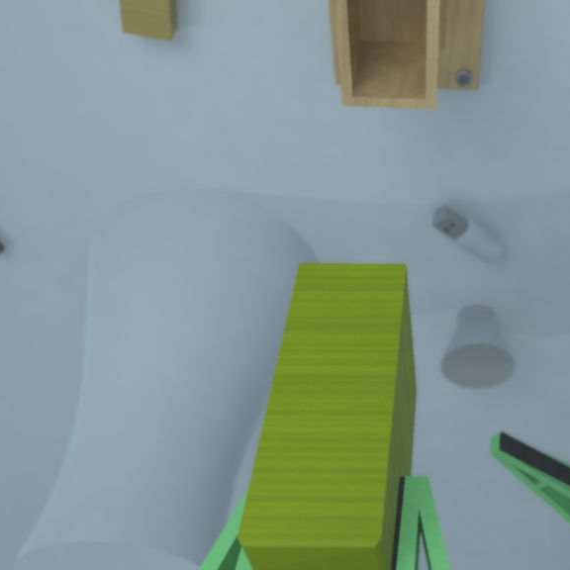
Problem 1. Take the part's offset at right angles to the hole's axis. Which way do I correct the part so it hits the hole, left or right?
left
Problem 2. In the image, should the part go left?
Yes
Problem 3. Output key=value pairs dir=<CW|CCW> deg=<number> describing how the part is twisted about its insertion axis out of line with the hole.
dir=CCW deg=3
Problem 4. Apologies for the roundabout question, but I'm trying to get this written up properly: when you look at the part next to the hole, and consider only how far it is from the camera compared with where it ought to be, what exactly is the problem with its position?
It's too far from the camera
